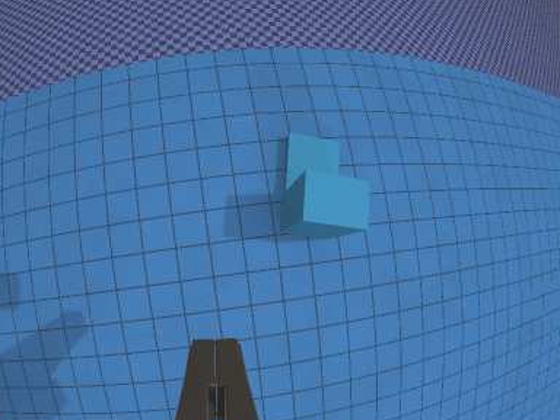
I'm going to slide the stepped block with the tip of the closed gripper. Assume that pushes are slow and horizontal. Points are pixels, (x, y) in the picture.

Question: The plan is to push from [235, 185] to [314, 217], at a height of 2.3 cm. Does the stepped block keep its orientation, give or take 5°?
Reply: No.

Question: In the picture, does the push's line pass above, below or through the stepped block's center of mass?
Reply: Below it

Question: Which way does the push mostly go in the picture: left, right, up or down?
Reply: right
